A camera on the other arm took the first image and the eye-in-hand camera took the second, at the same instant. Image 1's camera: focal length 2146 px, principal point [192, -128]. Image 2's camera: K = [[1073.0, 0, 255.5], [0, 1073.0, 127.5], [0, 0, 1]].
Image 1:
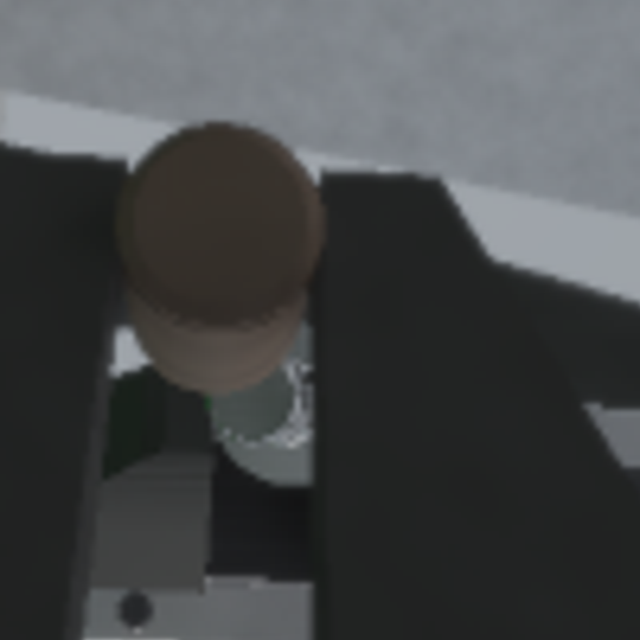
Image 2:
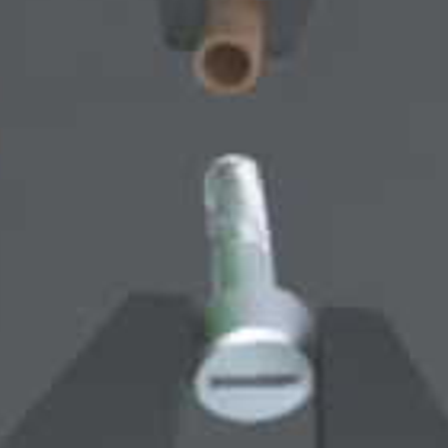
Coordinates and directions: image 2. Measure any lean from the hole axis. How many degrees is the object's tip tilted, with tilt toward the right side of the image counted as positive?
-8°

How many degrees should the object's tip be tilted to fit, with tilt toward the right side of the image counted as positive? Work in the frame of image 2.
8°

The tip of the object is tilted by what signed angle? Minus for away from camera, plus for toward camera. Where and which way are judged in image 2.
+7°

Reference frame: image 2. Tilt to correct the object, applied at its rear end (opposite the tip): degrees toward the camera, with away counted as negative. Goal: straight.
7°

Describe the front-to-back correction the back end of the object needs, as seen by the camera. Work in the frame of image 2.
Leaning toward the camera

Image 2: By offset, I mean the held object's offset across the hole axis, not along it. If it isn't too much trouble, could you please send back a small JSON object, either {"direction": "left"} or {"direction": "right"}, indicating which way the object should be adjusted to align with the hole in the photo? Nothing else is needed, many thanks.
{"direction": "left"}

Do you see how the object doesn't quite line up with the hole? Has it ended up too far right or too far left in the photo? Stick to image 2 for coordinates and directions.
It's ended up too far right.

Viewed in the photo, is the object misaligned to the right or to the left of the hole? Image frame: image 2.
Right
